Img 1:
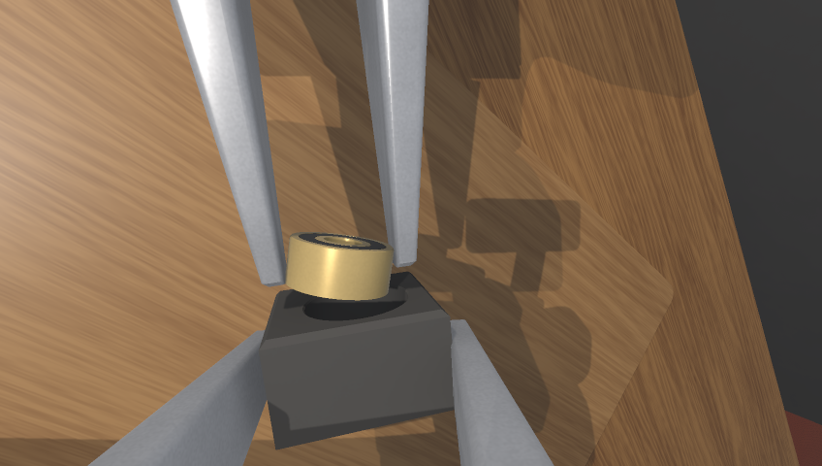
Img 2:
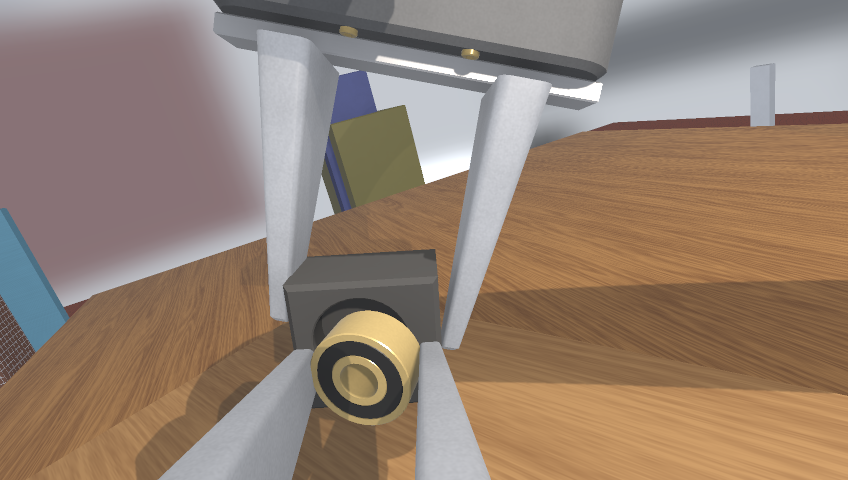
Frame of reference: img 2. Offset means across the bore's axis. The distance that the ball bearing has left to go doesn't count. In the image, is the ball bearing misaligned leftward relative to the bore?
No
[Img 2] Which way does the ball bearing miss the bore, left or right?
right
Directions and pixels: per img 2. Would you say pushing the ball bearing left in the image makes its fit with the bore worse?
No
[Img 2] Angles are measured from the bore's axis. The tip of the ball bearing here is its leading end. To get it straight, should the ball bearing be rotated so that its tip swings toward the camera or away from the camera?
Away from the camera
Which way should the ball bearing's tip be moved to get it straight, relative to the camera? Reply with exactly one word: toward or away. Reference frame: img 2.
away
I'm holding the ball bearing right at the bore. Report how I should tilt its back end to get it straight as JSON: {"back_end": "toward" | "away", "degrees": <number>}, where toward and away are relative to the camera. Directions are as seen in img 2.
{"back_end": "toward", "degrees": 5}
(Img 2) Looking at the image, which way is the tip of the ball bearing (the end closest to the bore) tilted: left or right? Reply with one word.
right
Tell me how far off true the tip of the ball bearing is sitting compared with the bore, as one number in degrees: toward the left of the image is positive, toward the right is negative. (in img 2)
-14°
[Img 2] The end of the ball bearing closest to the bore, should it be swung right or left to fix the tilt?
It should be swung left.
